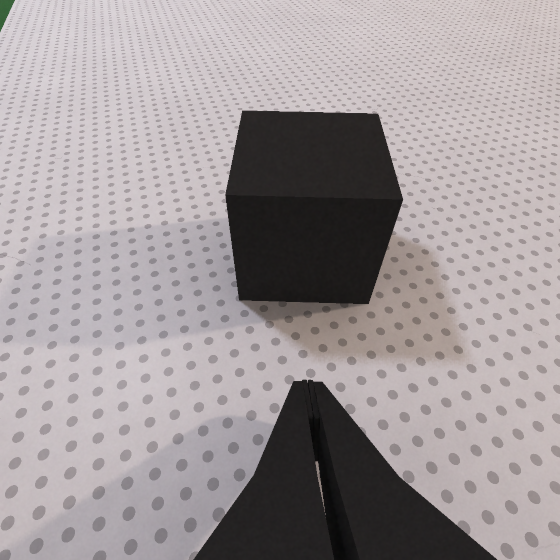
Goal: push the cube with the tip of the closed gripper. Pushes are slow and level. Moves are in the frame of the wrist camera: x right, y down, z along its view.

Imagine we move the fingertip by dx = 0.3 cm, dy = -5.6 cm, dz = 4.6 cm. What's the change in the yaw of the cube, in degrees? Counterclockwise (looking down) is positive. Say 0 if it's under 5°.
0

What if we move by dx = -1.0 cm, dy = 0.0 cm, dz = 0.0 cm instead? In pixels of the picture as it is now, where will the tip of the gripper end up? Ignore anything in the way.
(278, 398)

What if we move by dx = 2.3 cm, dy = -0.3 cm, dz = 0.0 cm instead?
(372, 388)

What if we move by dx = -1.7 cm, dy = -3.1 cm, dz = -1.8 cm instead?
(255, 313)

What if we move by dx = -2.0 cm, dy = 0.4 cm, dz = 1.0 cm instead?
(251, 399)

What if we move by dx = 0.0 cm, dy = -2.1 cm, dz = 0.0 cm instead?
(306, 336)
